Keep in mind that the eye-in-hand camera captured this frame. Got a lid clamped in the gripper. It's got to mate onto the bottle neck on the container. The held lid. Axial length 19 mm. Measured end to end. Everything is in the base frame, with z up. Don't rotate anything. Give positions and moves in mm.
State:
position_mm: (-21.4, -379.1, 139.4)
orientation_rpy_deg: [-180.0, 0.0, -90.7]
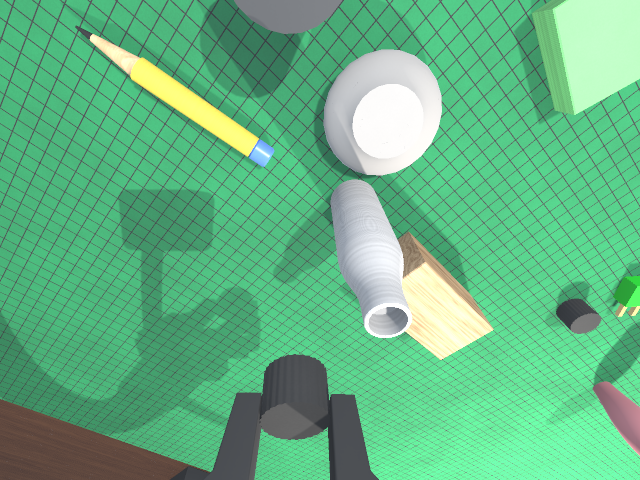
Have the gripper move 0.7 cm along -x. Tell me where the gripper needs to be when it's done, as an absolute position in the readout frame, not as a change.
(-28.4, -379.1, 139.4)
